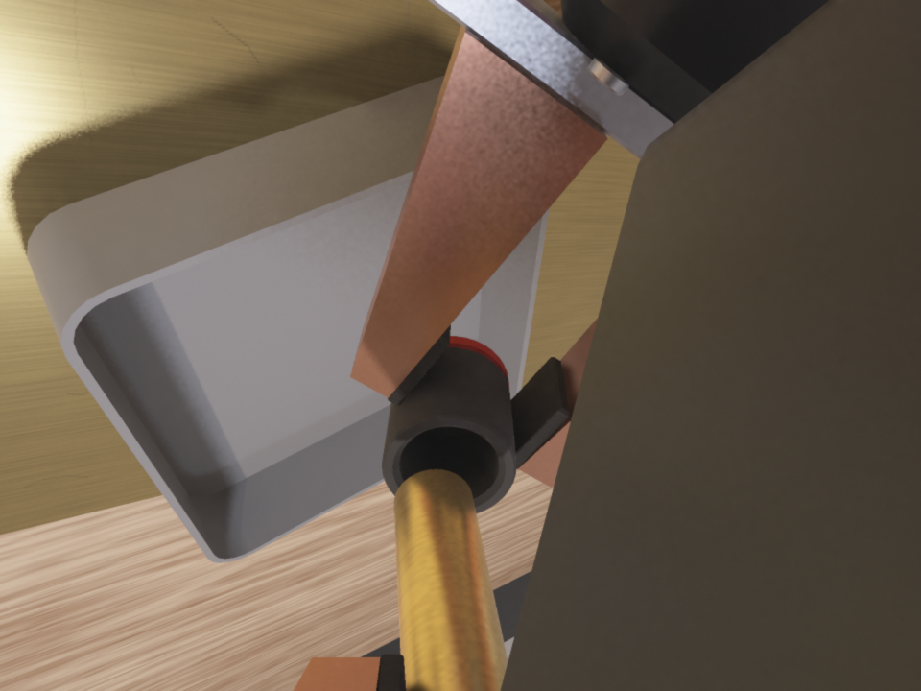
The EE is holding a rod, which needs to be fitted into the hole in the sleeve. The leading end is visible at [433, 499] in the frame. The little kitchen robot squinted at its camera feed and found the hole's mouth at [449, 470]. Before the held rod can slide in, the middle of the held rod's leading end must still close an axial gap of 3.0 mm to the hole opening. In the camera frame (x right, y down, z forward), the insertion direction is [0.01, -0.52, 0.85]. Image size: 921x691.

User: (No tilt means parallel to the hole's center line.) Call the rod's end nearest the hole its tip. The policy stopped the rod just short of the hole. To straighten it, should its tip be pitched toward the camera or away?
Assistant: Its tip should be pitched toward the camera.
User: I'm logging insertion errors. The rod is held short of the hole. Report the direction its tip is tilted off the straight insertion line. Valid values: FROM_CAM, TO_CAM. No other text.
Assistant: FROM_CAM
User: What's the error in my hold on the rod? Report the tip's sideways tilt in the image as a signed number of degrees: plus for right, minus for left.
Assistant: -6.4°
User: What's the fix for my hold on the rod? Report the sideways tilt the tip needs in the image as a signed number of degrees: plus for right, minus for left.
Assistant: 6.4°
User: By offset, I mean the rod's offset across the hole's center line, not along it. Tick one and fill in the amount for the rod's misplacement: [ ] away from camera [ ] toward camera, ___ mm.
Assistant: Away from camera, 3.1 mm
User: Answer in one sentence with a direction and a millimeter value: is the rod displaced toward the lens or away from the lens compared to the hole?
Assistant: It is displaced 3.1 mm away from the lens.
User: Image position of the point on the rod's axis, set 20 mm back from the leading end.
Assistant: [445, 596]
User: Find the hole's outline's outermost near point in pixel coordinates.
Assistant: [451, 430]
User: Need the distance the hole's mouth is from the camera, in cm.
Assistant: 11.0 cm
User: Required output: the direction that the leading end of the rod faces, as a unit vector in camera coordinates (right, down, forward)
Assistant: [-0.11, -0.40, 0.91]
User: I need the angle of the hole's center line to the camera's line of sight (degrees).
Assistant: 41.1°
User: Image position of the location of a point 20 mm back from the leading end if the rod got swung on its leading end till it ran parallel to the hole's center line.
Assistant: [426, 611]
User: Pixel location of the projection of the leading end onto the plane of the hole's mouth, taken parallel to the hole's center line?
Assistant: [433, 485]
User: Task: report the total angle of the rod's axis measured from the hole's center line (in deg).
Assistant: 9.9°
